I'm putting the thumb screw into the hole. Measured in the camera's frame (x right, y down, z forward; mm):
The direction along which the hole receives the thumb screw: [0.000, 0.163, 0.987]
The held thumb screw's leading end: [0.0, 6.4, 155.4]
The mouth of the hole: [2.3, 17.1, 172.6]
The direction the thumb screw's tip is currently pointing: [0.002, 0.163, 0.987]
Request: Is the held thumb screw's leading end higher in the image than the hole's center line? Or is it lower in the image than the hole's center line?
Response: higher
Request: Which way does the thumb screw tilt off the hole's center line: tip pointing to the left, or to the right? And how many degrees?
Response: 0 degrees
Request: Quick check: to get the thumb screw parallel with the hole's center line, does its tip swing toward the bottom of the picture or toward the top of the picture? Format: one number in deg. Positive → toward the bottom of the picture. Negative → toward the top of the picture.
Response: 0
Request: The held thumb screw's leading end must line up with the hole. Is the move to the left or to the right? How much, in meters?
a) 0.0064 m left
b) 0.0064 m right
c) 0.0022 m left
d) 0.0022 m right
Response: d
